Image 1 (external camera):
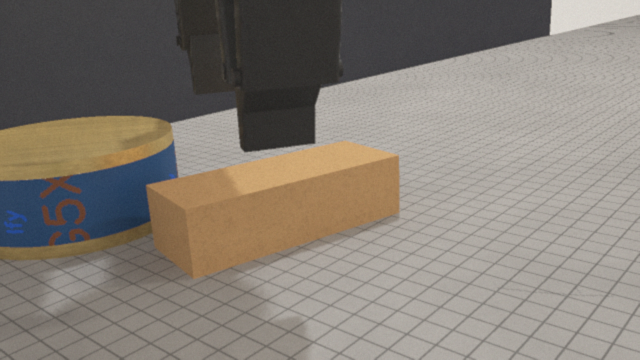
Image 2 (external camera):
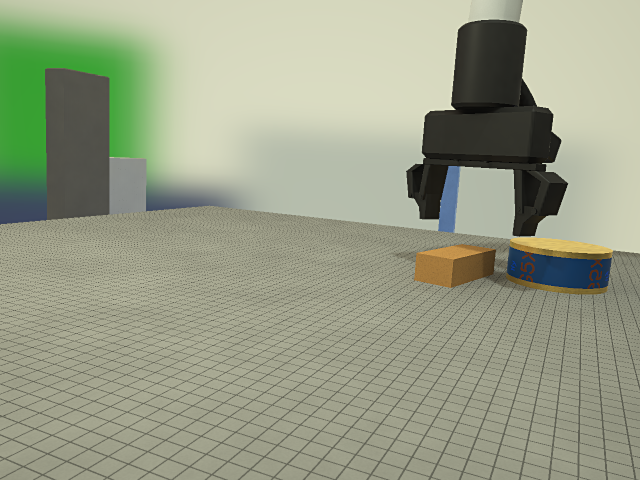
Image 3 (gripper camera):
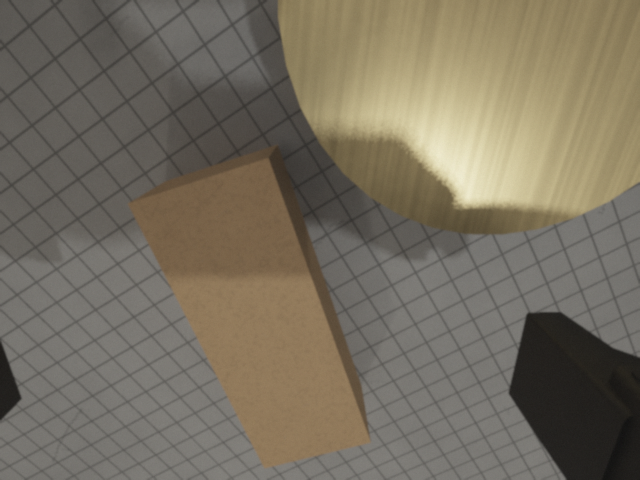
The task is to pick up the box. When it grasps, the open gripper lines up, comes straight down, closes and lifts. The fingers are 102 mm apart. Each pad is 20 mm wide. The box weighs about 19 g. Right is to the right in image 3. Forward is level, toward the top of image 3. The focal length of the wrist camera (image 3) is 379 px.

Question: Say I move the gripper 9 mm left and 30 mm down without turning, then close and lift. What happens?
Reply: It's held firmly, and lifts cleanly.
